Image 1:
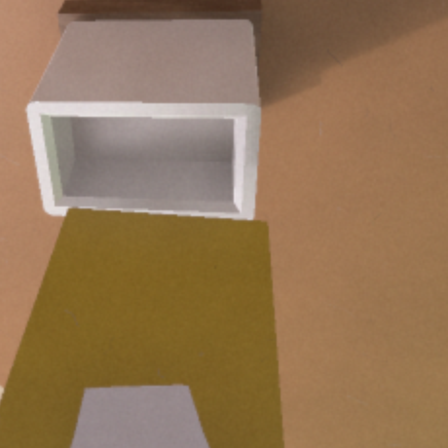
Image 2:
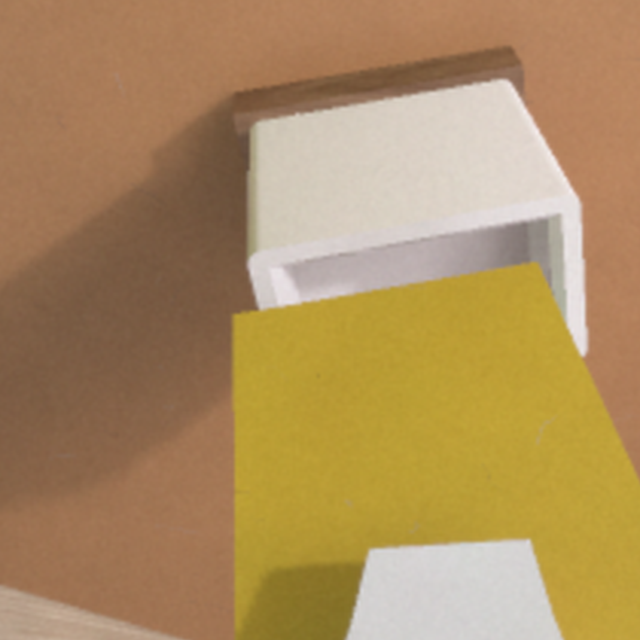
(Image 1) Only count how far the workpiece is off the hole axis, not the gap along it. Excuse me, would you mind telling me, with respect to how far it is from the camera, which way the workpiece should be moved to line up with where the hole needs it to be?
Nearer the camera
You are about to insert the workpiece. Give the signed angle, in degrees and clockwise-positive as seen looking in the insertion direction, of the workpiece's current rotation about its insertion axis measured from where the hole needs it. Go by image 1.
+2°
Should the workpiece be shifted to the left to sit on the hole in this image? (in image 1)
Yes
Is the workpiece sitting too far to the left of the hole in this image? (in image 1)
No
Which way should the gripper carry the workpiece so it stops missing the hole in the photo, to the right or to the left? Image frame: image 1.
It should carry it to the left.
